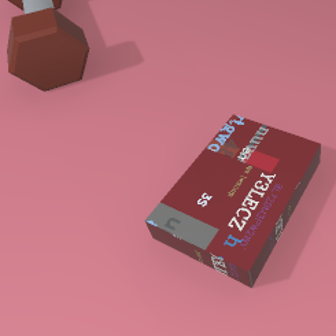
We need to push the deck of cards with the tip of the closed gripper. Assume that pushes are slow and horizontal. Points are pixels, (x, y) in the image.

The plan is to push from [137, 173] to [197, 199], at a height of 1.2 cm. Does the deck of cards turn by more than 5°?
Yes.
